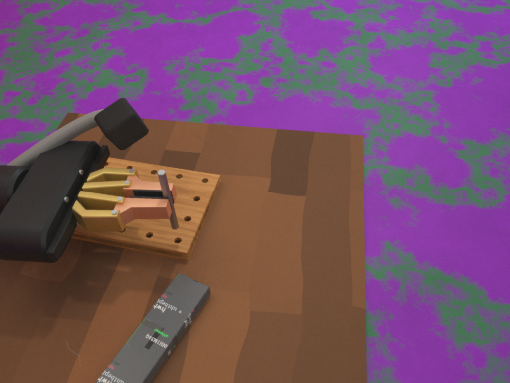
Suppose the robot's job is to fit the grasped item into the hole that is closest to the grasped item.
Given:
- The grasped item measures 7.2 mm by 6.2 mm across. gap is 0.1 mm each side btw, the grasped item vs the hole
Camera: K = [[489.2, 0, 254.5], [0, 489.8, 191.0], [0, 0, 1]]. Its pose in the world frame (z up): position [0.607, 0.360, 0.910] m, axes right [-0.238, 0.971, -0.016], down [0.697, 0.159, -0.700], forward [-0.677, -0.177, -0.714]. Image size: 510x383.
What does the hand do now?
Twist the grasped item 7.3° clockwise, as seen from its upper end. Then slide it straight in.
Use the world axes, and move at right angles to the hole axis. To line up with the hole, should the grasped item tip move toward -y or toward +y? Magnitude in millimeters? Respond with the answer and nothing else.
0.1 mm -y
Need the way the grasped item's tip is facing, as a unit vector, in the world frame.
[-0.02, 0.02, -1.00]
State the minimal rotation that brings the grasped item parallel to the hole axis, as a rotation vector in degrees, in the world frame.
[-1, -1, 0]
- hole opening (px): (177, 240)
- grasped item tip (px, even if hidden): (175, 227)
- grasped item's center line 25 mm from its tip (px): (170, 209)
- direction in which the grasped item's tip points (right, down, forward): [0.04, 0.69, 0.72]
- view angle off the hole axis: 39.8°
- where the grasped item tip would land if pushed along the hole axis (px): (178, 240)
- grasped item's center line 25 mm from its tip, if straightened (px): (171, 208)
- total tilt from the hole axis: 1.8°
